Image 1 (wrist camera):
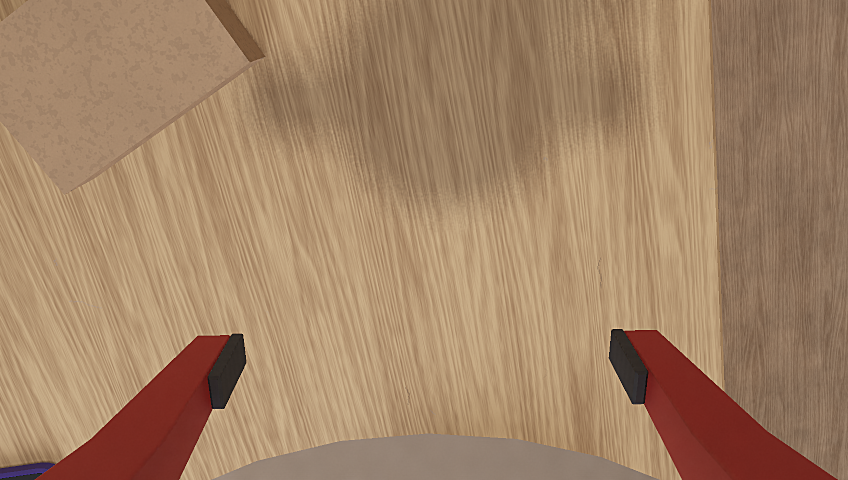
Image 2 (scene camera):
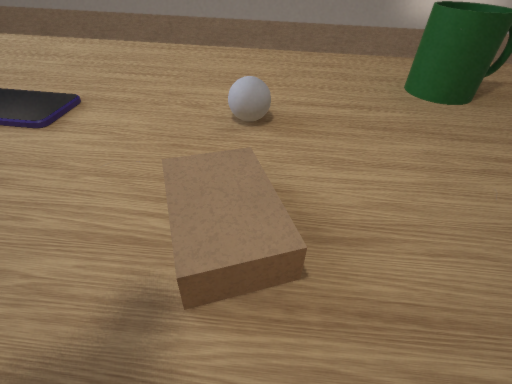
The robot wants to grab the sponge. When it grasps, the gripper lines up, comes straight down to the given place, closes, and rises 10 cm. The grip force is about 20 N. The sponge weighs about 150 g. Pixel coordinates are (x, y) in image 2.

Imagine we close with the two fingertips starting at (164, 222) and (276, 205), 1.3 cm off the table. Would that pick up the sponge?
Yes
